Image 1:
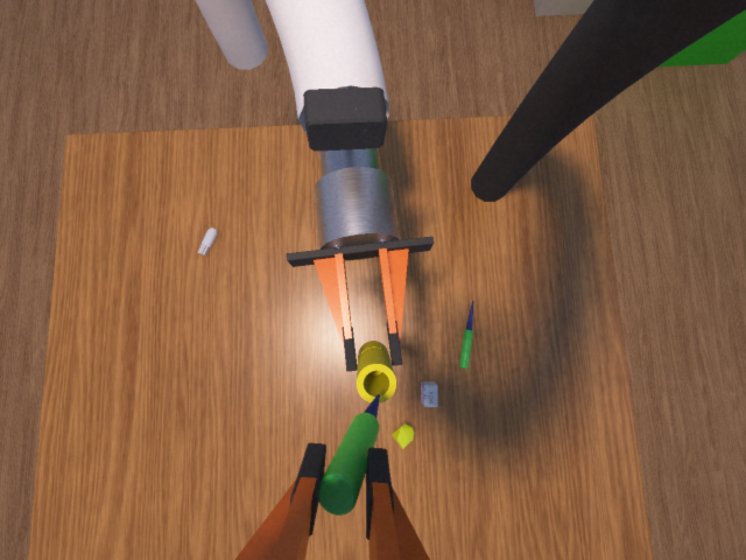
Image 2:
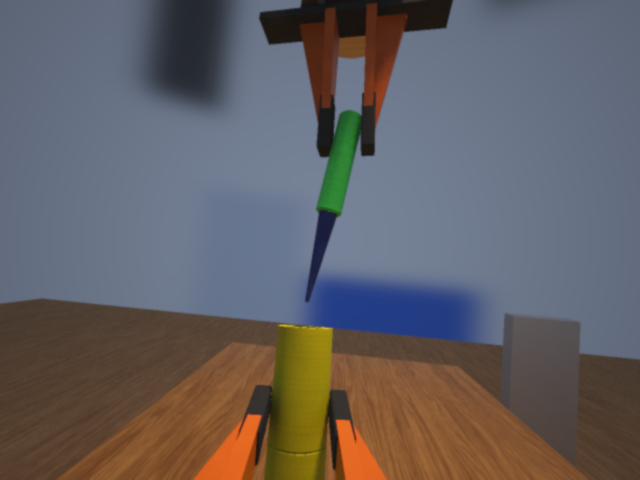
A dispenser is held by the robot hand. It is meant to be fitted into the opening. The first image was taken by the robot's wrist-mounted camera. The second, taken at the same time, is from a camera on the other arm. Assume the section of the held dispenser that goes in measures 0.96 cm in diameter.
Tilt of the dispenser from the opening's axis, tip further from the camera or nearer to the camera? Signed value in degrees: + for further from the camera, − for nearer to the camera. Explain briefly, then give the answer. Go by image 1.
Tip at [378, 395]
50 mm back along its center line: [364, 429]
If it were straight, that would be at [382, 434]
The difference has a component of 5.8 px nearer to the camera
At about 2.13 px/mm, that's 5.8 / 2.13 = 2.7 mm
Its back end leans asin(2.7 / 50) = 3° that way, so its tip points further from the camera
Answer: 3

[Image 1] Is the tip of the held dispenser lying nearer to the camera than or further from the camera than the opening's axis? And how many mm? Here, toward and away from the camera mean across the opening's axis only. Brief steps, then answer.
Image 1: tip at [378, 395], opening at [376, 383]
Image 2: tip at [306, 302], opening at [305, 327]
Let g be the gap along the axis, d the offset away from image 1's camera, and s the offset to the right in image 1
s ≈ 0.3 mm
In image 1 it looks 7.1 mm out along the axis: 0.31 g + 0.95 d = 7.1
In image 2 it looks 11.7 mm out along the axis: 1.0 g + 0.03 d = 11.7
Solving: g = 11.6 mm, d = 3.7 mm
Answer: 3.7 mm further

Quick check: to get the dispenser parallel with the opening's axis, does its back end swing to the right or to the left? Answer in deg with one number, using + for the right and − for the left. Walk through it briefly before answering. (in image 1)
Tip at [378, 395]
50 mm back along its center line: [364, 429]
If it were straight, that would be at [382, 434]
The difference has a component of 18.0 px to the left
At about 2.16 px/mm, that's 18.0 / 2.16 = 8.3 mm
Its back end leans asin(8.3 / 50) = 10° that way, so its tip points to the right
Answer: 10
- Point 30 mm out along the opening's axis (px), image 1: [378, 401]
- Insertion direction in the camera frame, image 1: [-0.03, -0.03, 1.00]
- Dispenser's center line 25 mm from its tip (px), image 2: [318, 252]
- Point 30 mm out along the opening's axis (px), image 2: [310, 263]
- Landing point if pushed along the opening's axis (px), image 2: [304, 326]
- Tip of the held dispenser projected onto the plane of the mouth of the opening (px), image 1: [377, 389]
